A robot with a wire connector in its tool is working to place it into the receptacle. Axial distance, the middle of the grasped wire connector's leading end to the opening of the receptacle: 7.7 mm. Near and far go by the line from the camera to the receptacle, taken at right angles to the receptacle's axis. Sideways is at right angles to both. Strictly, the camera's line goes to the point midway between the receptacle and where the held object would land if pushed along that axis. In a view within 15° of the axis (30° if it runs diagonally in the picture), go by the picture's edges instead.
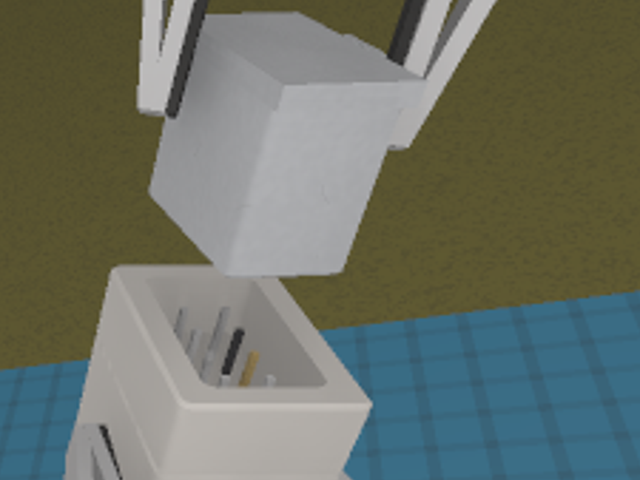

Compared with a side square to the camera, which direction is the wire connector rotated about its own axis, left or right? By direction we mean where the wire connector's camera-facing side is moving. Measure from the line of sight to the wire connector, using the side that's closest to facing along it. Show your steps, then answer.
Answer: Across its leading end, its midline runs from (181, 233) to (293, 228)
Square to the camera, that would run from (178, 221) to (299, 241)
So it's rolled about 30° right
So: right
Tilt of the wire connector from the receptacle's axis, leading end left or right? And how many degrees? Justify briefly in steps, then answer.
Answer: Leading end at (237, 231)
10 mm back along its center line: (268, 124)
If it were straight, that would be at (270, 125)
The difference has a component of 2.4 px left
At about 12.08 px/mm, that's 2.4 / 12.08 = 0.2 mm
Its tail end leans asin(0.2 / 10) = 1° that way, so its leading end points right
So: right, 1 degree
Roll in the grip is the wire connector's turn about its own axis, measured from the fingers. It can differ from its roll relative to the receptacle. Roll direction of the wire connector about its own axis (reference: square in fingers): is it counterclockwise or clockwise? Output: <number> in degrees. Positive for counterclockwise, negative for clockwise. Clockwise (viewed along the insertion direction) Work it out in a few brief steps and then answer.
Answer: Across its leading end, its midline runs from (181, 233) to (293, 228)
Square in the fingers, that would run from (178, 221) to (299, 240)
So it's rolled about 28° counterclockwise
So: 28
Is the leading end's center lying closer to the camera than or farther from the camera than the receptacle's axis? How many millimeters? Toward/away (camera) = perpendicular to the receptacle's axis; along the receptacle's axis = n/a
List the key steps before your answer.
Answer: Leading end at (237, 231), receptacle at (230, 327)
Gap along the axis ≈ 7.7 mm
Pushed straight in, it lands at (215, 302)
Its miss has a component of 21.4 px farther from the camera
Scale that way ≈ 4.92 px/mm
Offset = 21.4 / 4.92 = 4.3 mm
So: farther, 4.3 mm
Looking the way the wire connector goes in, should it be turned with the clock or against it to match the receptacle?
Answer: With it
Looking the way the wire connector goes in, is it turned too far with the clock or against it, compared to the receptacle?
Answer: Against it
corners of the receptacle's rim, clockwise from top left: (143, 277), (252, 277), (331, 387), (204, 387)
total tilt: 2 degrees
